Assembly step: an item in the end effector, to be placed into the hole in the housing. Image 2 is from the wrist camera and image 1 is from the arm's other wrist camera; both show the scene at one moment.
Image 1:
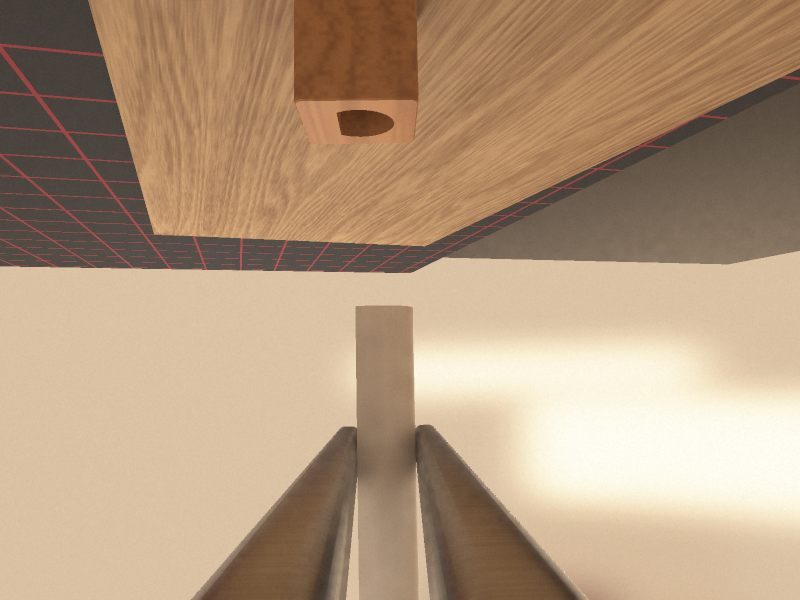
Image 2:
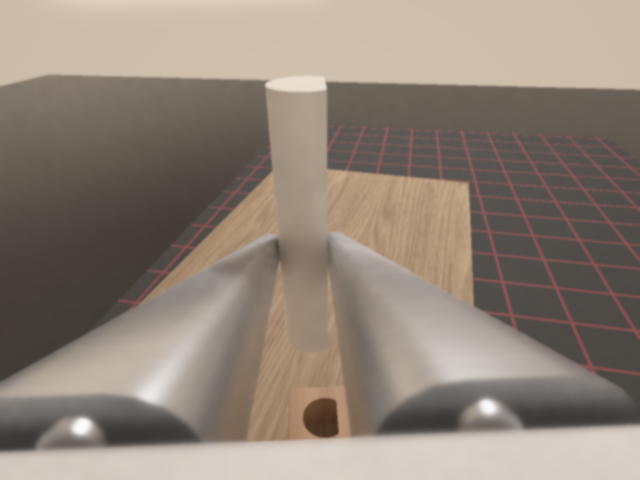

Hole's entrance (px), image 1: [359, 124]
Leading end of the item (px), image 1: [377, 308]
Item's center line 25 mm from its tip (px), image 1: [378, 399]
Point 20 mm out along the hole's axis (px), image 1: [360, 192]
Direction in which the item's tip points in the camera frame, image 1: [-0.02, -1.00, 0.09]
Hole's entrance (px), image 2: [324, 417]
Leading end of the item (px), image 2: [312, 332]
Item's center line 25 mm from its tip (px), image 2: [310, 279]
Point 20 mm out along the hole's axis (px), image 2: [324, 387]
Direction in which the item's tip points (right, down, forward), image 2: [0.02, 0.85, 0.53]
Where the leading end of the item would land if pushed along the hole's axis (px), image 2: [315, 418]
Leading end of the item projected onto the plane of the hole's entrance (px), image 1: [374, 123]
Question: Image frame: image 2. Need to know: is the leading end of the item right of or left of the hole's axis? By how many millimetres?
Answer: 4.3 mm left
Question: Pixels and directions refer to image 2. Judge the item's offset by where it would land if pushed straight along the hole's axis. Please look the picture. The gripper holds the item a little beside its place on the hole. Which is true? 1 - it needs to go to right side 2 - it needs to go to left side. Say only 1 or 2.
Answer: 1
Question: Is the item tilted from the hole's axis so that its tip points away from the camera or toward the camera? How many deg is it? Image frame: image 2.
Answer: 0°
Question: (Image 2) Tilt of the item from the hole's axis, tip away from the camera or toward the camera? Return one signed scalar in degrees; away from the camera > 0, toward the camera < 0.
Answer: 0
